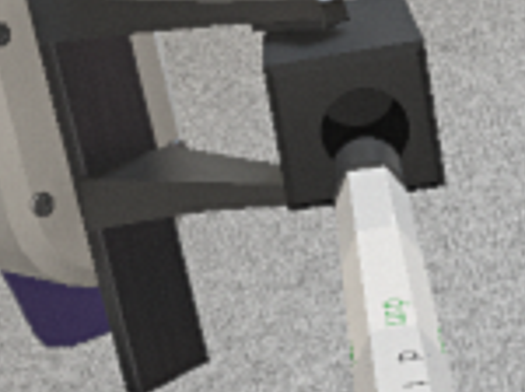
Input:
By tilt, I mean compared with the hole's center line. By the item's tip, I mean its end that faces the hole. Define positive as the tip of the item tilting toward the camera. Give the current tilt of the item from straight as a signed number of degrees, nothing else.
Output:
2.6
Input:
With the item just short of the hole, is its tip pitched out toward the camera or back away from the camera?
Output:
Out toward the camera
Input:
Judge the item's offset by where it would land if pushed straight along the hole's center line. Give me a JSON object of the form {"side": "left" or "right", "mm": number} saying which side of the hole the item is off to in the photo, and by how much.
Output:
{"side": "left", "mm": 0.9}
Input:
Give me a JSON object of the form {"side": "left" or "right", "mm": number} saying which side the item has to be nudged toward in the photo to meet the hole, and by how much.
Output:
{"side": "right", "mm": 0.9}
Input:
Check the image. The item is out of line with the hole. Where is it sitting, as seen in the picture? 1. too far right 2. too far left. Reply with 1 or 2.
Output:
2
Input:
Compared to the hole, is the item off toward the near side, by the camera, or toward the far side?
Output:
Toward the far side, 1.0 mm.
